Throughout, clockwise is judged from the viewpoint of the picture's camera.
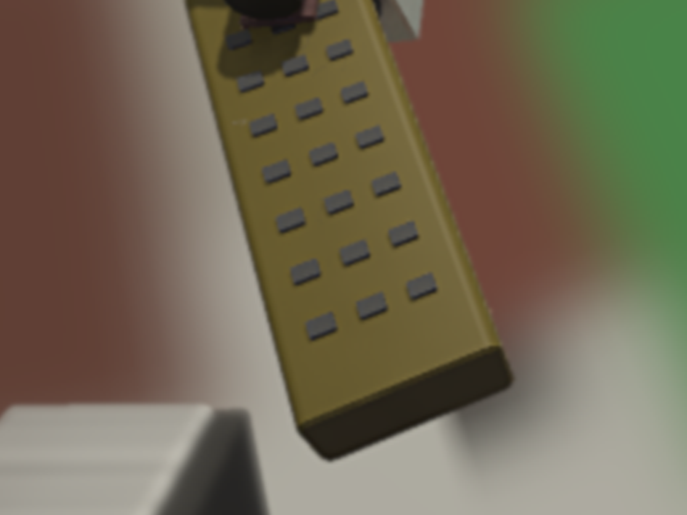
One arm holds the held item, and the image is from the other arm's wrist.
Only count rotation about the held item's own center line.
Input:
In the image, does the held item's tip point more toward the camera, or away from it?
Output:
Toward
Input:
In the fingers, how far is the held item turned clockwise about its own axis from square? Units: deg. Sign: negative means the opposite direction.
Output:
6
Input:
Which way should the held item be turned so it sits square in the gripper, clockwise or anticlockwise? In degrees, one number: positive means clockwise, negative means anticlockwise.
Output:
-6
